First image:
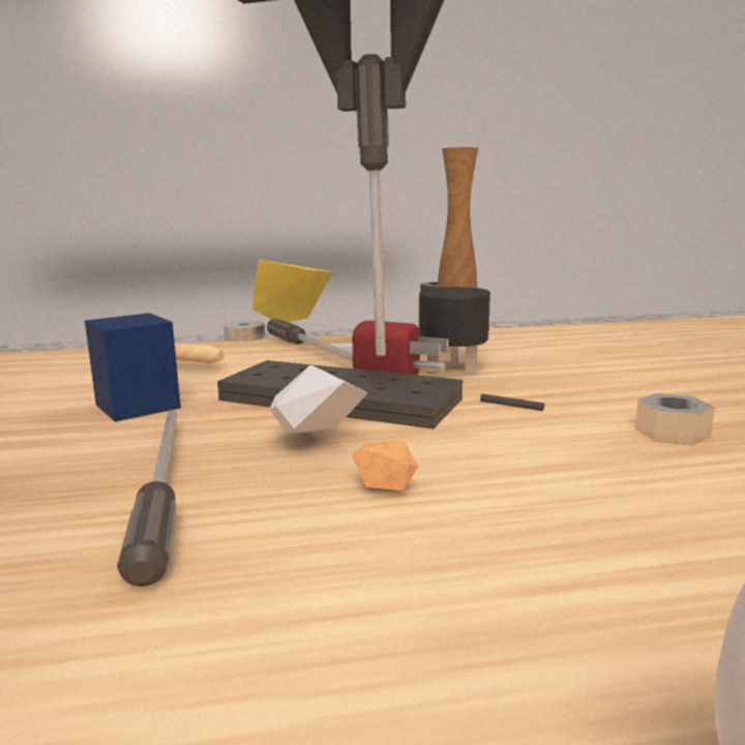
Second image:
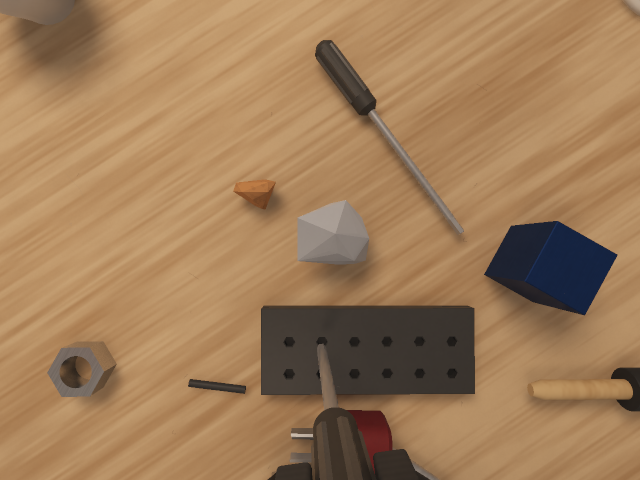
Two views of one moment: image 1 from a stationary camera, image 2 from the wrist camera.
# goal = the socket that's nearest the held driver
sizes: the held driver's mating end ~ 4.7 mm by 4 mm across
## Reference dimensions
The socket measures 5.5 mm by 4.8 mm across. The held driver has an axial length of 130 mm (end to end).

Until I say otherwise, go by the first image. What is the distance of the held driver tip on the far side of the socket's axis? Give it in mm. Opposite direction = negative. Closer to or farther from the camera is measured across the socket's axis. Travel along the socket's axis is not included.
-1.4
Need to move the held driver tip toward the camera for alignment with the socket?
no
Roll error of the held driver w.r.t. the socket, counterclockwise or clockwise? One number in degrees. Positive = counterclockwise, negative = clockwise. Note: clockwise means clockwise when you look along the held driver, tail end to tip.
7
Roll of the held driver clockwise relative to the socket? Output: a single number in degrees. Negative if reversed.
-7
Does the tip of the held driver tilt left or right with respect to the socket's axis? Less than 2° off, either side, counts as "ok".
ok
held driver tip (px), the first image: [380, 355]
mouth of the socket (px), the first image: [380, 387]
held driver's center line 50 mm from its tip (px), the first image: [377, 247]
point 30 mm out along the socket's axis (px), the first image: [380, 326]
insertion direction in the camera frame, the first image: [0.01, 0.96, 0.26]
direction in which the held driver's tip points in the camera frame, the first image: [0.04, 0.97, 0.25]
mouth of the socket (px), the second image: [322, 342]
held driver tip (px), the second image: [321, 347]
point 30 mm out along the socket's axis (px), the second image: [323, 358]
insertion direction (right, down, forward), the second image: [-0.01, 0.02, 1.00]
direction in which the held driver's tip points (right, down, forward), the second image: [-0.04, 0.01, 1.00]
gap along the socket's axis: 16.6 mm
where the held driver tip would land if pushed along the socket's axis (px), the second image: [320, 339]
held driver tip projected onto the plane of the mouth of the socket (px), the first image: [381, 388]
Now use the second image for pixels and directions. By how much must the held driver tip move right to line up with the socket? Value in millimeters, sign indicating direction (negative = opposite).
0.6
